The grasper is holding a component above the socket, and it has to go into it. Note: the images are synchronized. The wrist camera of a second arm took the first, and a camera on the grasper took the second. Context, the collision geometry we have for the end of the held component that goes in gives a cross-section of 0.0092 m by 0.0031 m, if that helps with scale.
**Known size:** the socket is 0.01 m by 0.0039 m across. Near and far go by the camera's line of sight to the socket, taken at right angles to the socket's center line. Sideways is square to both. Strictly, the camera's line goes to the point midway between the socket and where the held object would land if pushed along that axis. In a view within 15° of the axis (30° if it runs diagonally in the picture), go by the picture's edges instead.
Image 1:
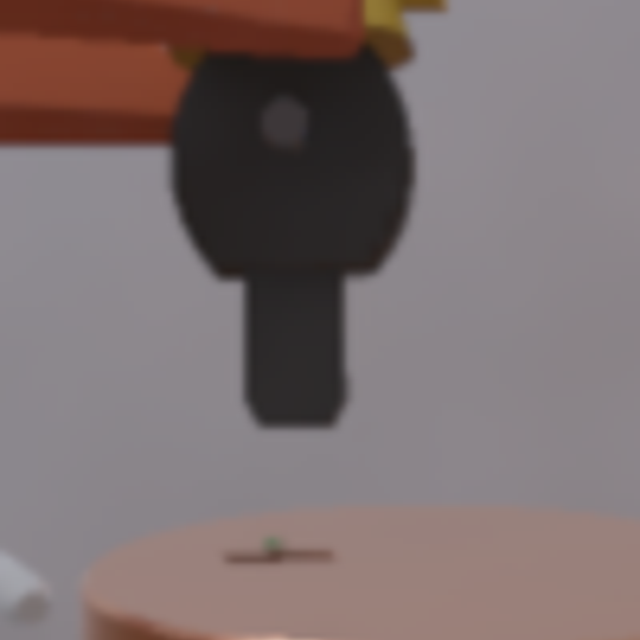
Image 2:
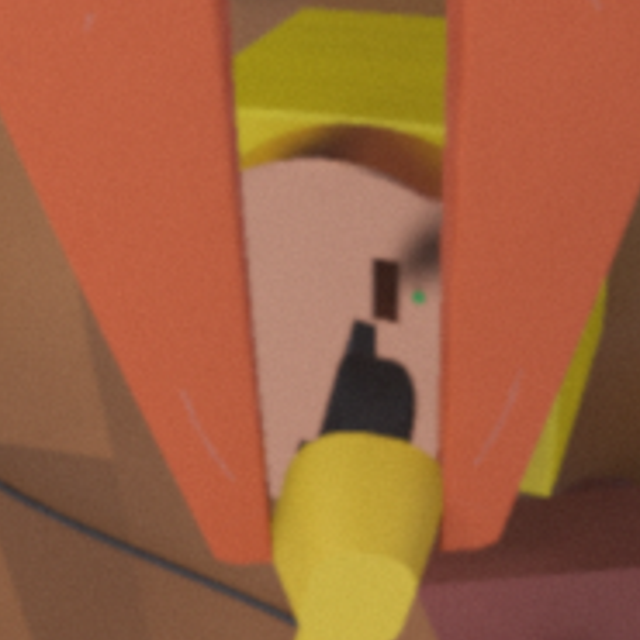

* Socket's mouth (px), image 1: (281, 556)
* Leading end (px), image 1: (295, 426)
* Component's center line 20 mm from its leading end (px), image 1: (293, 212)
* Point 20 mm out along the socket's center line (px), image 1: (280, 339)
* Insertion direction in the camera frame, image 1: [-0.01, 0.99, 0.12]
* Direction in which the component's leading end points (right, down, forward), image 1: [0.03, 0.98, -0.19]
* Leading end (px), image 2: (356, 341)
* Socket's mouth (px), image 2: (384, 292)
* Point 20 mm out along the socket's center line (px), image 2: (338, 363)
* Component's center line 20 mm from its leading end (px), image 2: (356, 432)
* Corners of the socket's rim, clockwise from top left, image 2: (370, 258), (398, 262), (398, 325), (371, 321)
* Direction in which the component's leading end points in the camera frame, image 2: [-0.05, -0.67, 0.74]
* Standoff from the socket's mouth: 12 mm
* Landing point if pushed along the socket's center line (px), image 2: (382, 300)
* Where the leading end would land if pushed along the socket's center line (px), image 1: (296, 556)
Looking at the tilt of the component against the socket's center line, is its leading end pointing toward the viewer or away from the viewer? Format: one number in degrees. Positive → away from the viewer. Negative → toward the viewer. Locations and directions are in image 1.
-18
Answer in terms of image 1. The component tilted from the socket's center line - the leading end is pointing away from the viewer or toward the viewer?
Toward
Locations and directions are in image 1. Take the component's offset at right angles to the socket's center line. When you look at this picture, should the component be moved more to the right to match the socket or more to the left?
left
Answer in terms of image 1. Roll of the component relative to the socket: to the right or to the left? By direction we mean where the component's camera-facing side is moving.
Left
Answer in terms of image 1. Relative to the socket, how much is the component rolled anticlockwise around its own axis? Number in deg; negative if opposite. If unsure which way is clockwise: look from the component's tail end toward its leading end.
-15
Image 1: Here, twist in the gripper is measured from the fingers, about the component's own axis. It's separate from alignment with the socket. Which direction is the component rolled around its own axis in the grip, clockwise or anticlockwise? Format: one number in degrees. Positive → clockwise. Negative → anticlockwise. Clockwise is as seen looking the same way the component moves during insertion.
15
